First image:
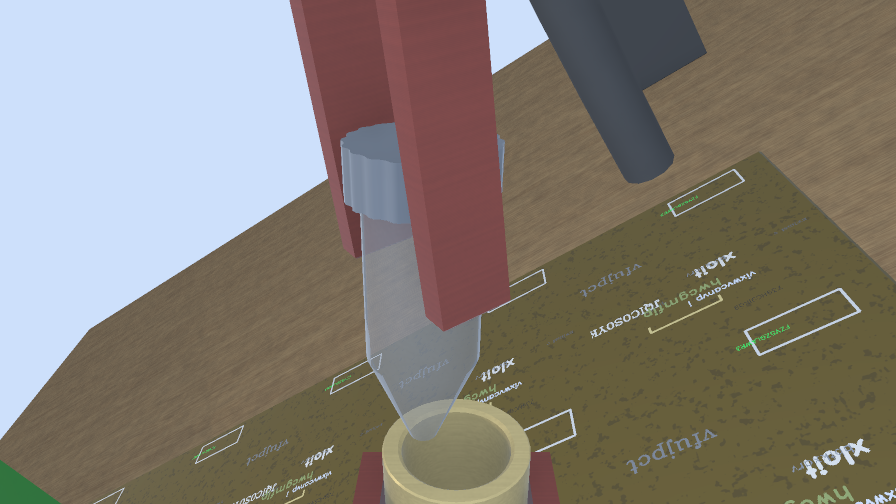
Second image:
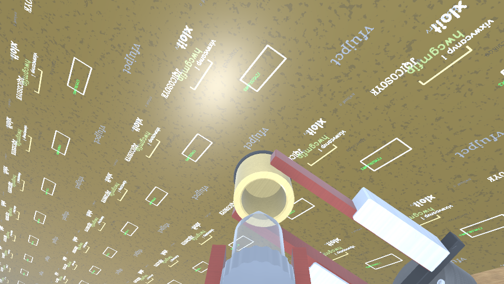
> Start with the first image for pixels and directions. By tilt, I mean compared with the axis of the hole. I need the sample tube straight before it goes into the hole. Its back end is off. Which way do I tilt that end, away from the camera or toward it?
Toward the camera.

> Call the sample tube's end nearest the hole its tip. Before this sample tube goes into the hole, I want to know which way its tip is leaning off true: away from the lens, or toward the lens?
Toward the lens

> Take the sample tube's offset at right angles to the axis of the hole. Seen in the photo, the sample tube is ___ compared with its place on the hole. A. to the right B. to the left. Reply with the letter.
B

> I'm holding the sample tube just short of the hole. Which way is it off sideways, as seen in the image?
Left.

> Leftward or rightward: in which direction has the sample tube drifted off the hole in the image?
Leftward

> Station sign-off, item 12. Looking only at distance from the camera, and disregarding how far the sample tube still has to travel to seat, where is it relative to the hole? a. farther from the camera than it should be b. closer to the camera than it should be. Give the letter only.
b
